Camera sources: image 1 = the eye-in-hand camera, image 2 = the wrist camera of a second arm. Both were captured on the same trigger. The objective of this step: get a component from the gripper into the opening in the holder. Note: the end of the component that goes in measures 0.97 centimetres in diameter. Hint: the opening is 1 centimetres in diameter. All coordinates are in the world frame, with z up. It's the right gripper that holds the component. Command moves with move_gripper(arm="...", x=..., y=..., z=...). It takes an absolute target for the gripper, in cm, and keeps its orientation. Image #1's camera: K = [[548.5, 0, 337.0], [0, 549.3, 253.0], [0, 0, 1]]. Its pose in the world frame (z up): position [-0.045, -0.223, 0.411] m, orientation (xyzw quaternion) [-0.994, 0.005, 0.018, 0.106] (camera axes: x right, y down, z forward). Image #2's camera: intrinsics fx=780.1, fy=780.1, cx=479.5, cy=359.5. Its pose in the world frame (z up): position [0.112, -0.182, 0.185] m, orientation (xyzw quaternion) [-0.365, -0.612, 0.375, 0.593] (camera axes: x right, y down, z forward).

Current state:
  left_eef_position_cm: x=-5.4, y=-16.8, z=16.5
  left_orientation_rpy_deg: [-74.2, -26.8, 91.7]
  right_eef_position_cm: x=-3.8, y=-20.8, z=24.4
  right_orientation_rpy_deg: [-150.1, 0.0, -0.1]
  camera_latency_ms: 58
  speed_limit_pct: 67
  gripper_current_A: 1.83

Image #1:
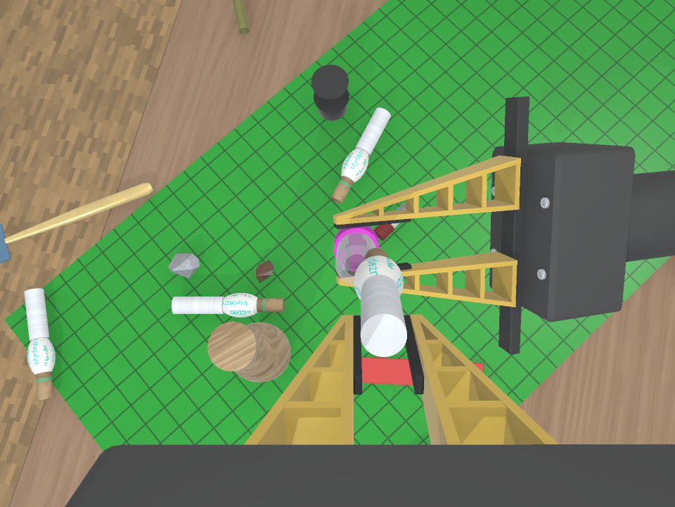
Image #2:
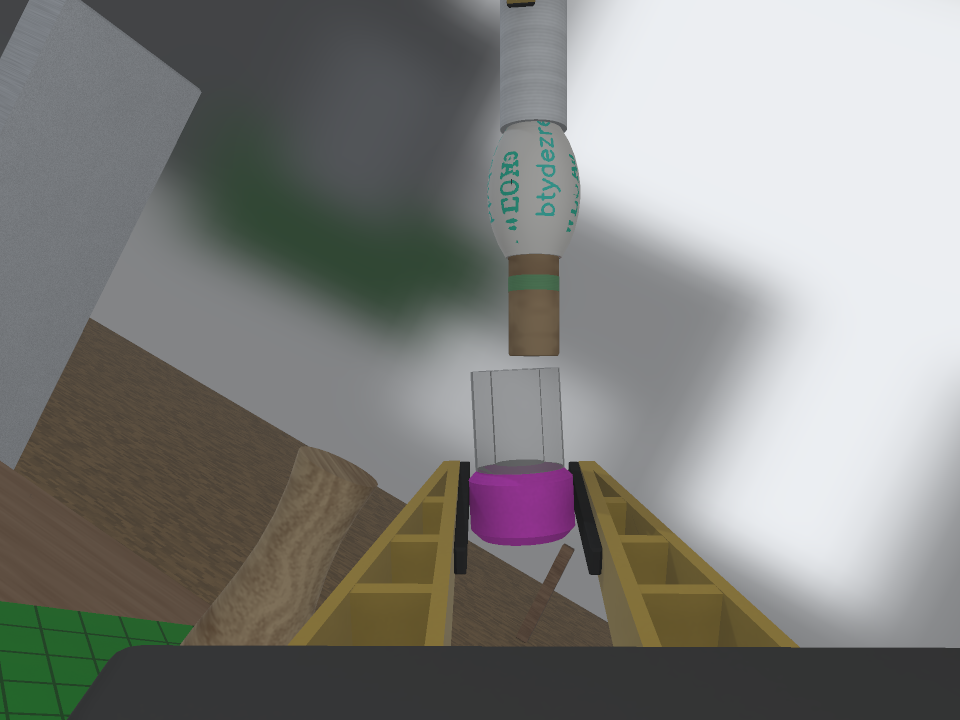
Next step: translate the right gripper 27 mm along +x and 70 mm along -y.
move_gripper(arm="right", x=-1.1, y=-27.8, z=24.4)

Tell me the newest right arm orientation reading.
[-150.1, 0.0, -0.1]
